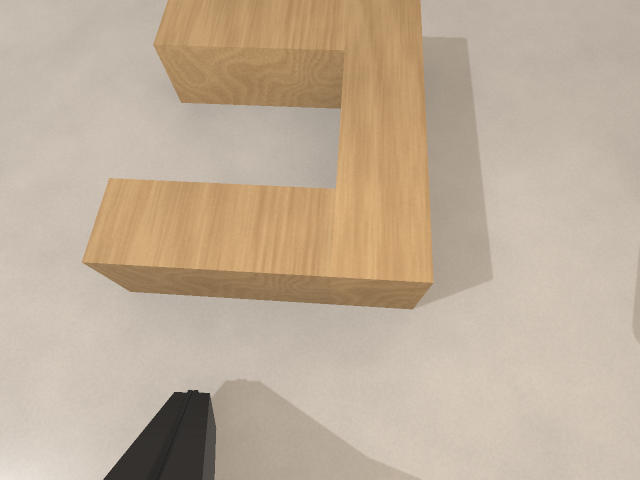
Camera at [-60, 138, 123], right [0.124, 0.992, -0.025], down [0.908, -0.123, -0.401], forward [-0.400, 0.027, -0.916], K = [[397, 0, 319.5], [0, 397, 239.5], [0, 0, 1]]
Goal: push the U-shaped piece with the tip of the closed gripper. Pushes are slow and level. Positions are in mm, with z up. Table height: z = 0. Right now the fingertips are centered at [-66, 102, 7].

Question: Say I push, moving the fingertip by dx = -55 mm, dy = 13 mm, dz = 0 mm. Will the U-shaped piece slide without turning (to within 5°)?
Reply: No
